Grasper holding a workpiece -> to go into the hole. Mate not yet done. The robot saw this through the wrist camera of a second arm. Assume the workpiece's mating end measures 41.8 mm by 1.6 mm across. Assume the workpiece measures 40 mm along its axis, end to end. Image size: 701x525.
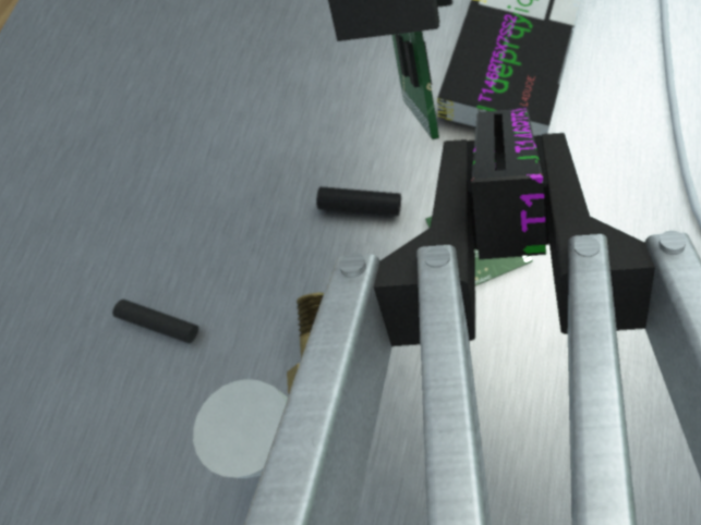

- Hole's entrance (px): (499, 138)
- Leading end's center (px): (419, 117)
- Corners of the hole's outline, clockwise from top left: (493, 114), (502, 113), (506, 170), (494, 170)
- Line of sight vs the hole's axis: 74°
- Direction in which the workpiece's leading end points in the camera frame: [0.12, 0.92, 0.36]
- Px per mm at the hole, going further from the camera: 1.3
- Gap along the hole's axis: 3 mm
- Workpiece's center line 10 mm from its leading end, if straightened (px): (414, 74)
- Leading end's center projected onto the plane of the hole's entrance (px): (420, 128)
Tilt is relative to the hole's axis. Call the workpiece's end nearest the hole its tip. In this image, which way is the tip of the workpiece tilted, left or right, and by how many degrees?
Right, 3 degrees
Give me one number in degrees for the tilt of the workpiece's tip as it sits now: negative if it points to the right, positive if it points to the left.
-3°
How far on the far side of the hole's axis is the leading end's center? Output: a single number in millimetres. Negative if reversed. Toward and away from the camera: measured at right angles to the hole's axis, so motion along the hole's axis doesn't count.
13
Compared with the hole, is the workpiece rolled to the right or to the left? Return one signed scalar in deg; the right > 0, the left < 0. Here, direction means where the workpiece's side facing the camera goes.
15
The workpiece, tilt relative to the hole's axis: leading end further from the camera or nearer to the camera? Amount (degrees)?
0°
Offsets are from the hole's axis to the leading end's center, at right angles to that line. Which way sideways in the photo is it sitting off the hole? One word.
left
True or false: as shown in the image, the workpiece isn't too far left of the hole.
False
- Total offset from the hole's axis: 22 mm
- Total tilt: 3°
